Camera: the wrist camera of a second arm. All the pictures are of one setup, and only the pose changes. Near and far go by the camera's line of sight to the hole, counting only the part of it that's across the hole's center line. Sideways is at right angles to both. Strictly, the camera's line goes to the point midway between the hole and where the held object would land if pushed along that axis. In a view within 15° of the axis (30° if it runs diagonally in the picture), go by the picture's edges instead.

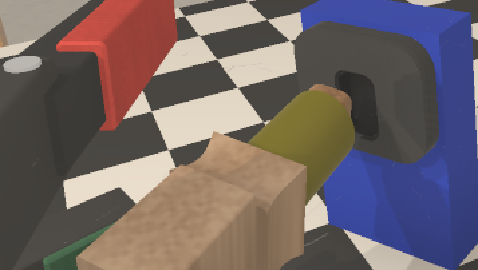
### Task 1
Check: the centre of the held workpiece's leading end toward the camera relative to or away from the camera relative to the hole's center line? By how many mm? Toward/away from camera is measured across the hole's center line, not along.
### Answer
toward, 1 mm
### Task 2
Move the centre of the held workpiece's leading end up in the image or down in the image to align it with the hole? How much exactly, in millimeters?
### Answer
down, 2 mm
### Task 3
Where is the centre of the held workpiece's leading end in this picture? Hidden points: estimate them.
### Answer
(331, 115)
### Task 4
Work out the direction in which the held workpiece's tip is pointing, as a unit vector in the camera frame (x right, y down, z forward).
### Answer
[0.42, -0.41, 0.81]

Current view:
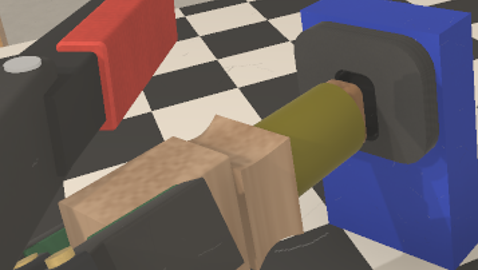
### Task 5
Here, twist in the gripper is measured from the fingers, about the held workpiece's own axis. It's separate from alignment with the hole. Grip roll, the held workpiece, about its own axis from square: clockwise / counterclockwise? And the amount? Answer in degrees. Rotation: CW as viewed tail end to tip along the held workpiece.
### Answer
clockwise, 26.0°
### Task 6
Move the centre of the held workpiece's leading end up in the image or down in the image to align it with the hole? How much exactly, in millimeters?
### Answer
0 mm
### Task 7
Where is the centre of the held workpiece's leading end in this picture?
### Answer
(348, 110)
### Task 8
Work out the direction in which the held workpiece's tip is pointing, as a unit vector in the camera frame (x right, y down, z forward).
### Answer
[0.58, -0.34, 0.74]

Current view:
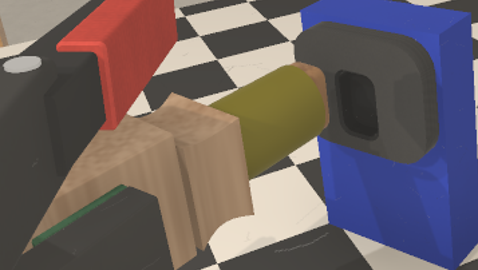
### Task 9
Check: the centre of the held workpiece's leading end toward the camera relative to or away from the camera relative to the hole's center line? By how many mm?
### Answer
away, 3 mm
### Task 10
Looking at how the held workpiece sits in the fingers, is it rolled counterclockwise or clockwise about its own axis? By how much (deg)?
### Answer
clockwise, 1.2°
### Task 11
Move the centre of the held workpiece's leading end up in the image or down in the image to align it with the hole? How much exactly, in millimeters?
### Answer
down, 11 mm
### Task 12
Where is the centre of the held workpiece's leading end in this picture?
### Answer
(311, 93)
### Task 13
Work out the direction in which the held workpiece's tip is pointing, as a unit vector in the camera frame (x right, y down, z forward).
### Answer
[0.62, -0.33, 0.71]

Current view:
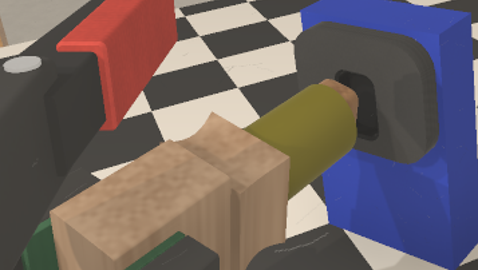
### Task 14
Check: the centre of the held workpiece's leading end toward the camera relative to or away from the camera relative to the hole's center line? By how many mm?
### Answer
toward, 2 mm
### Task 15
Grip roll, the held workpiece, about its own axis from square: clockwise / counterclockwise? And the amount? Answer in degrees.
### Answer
clockwise, 3.3°
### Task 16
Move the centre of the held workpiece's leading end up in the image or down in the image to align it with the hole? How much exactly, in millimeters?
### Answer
down, 2 mm
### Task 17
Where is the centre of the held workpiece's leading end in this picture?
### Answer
(339, 111)
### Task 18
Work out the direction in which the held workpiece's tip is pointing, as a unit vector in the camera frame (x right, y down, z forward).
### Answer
[0.57, -0.35, 0.74]

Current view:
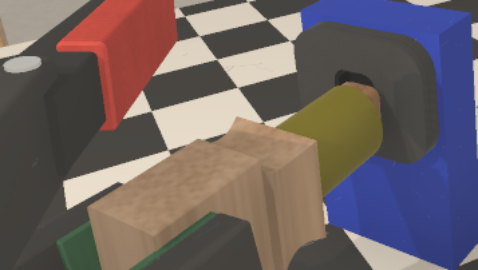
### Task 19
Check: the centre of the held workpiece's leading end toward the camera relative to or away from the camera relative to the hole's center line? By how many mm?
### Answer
toward, 4 mm
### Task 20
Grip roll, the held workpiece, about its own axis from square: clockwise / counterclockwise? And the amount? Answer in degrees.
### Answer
clockwise, 7.8°
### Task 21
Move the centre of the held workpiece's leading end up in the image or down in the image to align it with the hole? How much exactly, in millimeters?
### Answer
up, 3 mm
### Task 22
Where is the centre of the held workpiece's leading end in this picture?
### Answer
(363, 113)
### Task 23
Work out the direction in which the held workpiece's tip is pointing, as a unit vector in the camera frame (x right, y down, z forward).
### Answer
[0.55, -0.33, 0.77]

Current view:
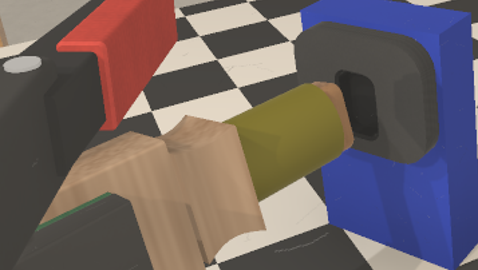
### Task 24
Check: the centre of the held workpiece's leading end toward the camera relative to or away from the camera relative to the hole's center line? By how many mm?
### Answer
toward, 2 mm
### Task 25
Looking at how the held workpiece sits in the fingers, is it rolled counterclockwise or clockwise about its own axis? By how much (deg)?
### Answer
0.0°
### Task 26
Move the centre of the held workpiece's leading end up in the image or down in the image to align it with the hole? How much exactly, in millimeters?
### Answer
down, 2 mm
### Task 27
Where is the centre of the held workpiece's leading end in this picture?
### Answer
(334, 113)
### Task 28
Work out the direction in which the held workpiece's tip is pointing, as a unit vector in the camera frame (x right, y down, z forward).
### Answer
[0.72, -0.31, 0.62]

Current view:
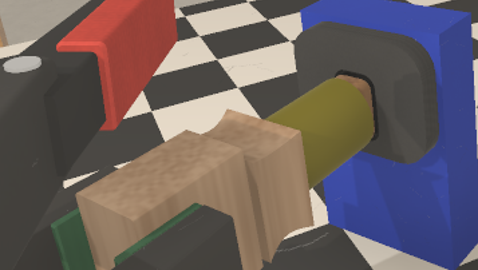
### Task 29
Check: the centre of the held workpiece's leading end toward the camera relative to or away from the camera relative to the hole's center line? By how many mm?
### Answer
0 mm
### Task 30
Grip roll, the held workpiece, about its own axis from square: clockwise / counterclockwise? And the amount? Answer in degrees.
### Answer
0.0°
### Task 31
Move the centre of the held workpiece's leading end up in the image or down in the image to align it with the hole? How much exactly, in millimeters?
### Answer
0 mm
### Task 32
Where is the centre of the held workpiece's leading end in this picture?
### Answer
(356, 105)
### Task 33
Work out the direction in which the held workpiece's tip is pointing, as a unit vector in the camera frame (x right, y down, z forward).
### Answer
[0.58, -0.34, 0.74]

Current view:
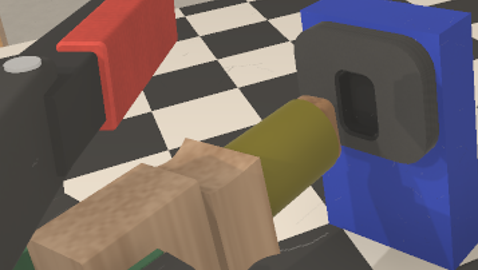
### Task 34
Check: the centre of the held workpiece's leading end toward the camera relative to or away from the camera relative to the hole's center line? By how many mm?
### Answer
away, 6 mm
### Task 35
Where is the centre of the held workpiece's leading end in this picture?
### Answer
(321, 125)
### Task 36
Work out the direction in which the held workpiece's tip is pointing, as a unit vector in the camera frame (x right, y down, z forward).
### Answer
[0.55, -0.36, 0.75]
